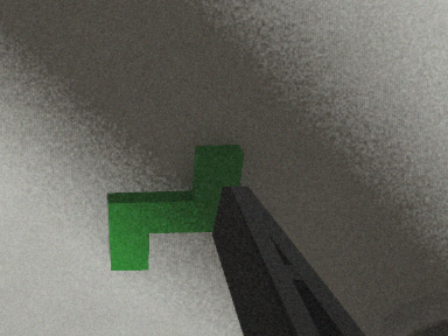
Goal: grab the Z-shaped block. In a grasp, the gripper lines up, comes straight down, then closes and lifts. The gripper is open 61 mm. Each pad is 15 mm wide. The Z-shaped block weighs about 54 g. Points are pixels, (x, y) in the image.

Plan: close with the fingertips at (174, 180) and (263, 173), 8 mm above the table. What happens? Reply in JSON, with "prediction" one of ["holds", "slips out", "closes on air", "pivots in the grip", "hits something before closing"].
{"prediction": "holds"}
